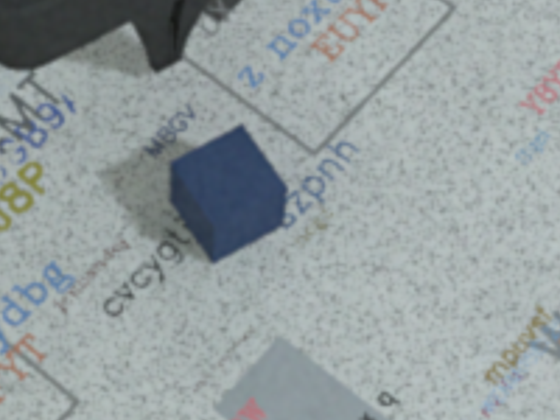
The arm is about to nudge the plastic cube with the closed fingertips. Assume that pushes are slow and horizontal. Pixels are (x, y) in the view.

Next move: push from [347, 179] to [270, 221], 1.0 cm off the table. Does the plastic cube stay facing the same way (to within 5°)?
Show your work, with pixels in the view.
In the view, it goes mostly left.
The center of mass is at [227, 194]. Projected to the push's height, it's at [227, 201].
The push's line passes below the center of mass.
Pushing left, below the center of mass, turns it clockwise.
Answer: No
